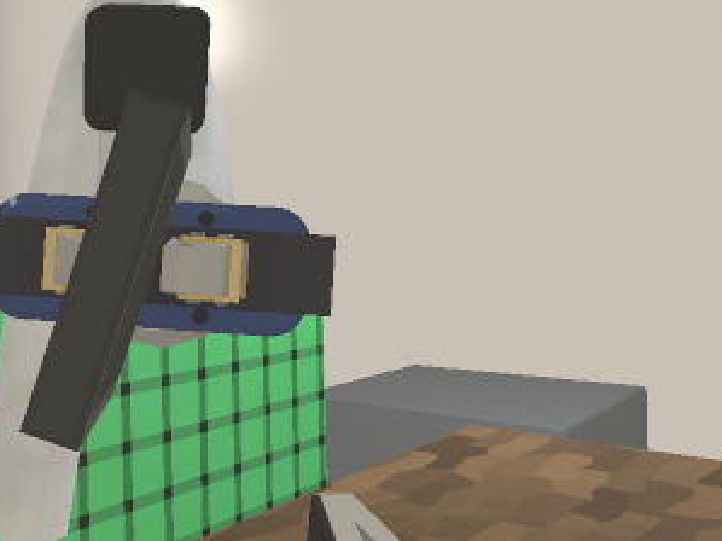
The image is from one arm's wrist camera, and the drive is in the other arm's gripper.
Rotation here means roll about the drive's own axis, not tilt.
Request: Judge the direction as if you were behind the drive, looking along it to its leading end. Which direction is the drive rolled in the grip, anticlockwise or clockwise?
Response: Anticlockwise

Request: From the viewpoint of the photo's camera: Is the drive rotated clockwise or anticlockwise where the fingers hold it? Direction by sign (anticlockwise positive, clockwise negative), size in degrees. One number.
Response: -14

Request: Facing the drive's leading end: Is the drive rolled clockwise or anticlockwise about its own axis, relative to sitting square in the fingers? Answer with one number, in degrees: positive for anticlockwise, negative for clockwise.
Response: -14

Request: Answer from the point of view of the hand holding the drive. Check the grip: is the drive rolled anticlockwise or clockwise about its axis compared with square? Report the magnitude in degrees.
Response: Anticlockwise, 14 degrees
